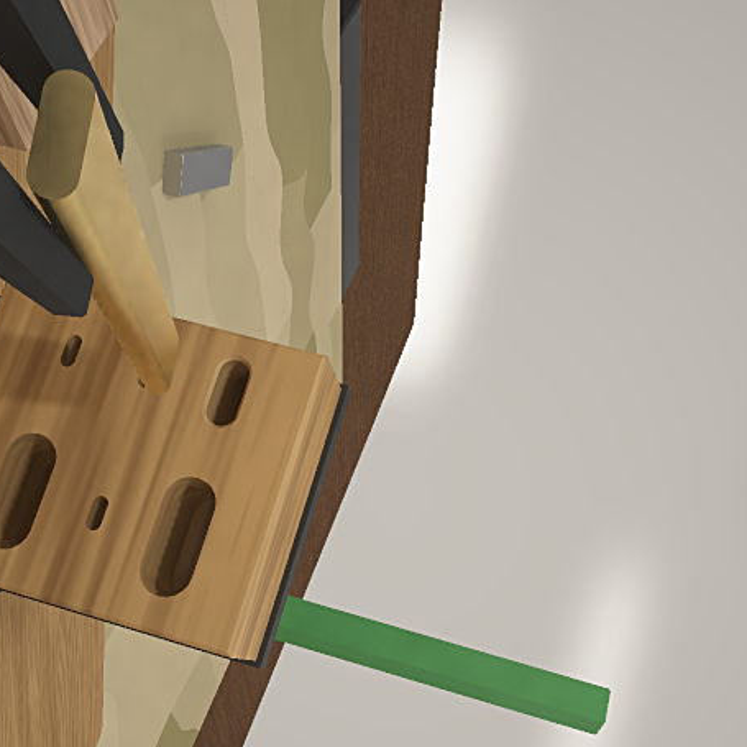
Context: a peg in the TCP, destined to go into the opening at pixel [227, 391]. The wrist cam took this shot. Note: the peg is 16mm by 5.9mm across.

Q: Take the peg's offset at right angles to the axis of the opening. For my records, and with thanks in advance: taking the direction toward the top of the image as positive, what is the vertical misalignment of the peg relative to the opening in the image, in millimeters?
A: -2.1 mm
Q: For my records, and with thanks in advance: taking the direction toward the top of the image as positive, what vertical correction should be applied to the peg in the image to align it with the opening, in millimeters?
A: +2.1 mm
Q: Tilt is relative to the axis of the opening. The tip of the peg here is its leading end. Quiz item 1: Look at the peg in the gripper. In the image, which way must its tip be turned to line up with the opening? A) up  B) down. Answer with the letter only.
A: B
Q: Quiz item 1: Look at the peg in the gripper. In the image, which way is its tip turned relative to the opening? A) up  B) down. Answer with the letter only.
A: A
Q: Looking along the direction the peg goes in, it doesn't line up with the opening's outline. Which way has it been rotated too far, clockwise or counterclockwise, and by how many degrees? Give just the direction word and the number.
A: counterclockwise 9
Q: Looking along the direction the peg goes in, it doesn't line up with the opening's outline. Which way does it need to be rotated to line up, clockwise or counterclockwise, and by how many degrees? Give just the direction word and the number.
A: clockwise 9
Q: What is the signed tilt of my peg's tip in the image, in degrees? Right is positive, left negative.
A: -12°
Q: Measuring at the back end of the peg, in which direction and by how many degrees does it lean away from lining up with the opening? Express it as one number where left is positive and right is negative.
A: -12°
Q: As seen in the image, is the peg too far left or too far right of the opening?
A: Too far left
